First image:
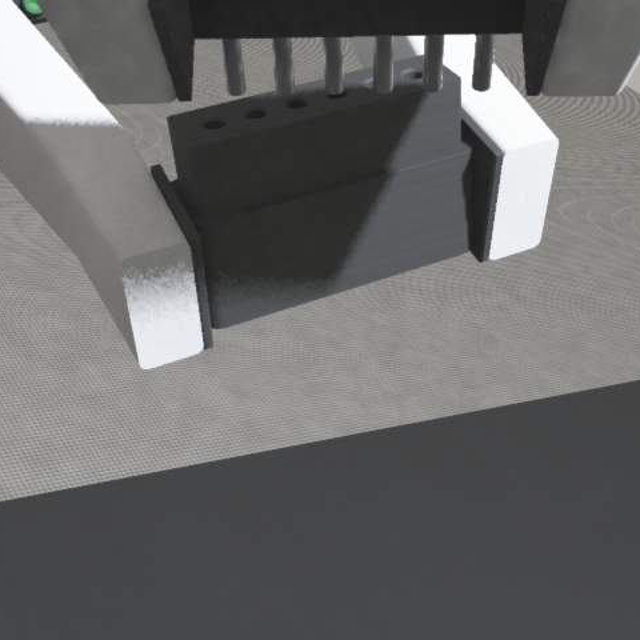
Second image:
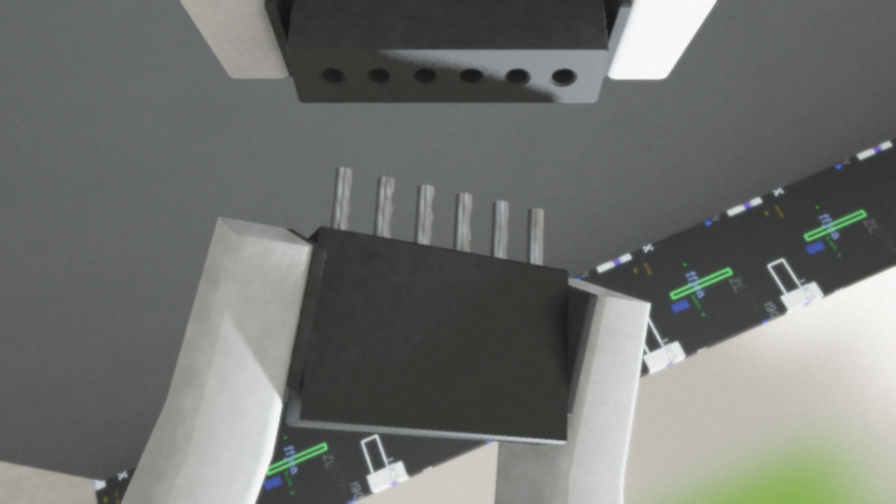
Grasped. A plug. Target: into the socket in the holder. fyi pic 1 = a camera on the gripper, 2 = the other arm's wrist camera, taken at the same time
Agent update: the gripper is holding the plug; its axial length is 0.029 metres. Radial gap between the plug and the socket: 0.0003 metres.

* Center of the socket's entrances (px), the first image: [316, 97]
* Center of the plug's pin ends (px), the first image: [358, 88]
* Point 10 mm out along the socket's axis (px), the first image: [310, 14]
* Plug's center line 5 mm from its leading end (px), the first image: [358, 46]
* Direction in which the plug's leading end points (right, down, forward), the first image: [0.01, 0.65, 0.76]
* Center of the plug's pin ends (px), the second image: [445, 191]
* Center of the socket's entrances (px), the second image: [447, 77]
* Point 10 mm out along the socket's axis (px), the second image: [447, 152]
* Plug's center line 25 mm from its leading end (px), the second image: [433, 400]
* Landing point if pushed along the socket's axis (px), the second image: [445, 147]
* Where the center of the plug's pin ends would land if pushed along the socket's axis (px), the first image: [361, 144]
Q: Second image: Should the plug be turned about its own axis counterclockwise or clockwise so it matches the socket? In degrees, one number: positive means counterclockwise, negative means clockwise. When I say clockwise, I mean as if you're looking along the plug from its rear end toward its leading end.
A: 25
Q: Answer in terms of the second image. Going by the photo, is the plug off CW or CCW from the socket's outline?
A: It's off 25° CW.
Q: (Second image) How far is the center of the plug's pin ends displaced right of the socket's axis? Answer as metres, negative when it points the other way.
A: 0.000
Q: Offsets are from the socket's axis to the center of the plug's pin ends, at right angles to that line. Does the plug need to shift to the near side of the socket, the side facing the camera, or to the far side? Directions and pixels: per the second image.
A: near
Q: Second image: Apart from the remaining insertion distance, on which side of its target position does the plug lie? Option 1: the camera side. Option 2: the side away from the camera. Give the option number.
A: 2
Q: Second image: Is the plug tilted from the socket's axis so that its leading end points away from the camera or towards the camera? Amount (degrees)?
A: Towards, 11°
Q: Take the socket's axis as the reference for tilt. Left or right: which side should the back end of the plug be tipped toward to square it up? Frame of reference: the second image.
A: Right
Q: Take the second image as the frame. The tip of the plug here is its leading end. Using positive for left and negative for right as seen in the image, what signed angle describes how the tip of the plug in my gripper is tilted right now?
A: -3°
